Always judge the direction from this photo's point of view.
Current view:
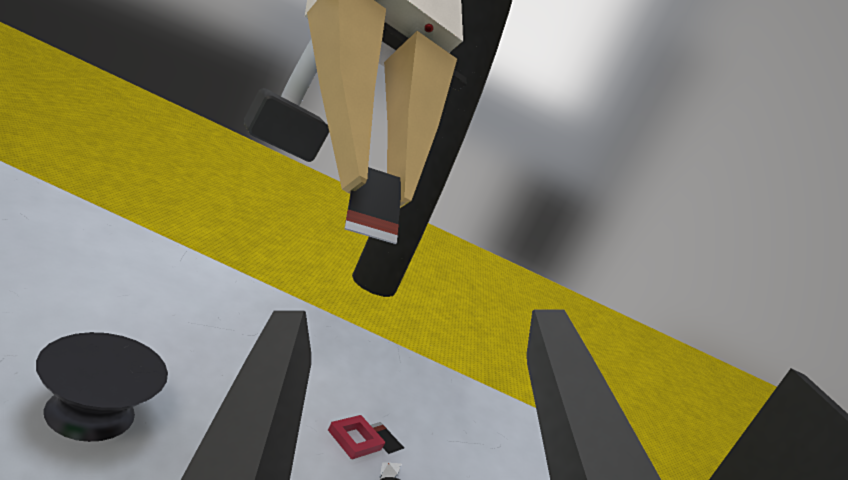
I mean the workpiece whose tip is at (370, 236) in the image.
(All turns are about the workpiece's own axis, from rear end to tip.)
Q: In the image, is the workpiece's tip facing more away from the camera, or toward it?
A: toward

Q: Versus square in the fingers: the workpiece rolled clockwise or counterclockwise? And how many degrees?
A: counterclockwise, 18 degrees
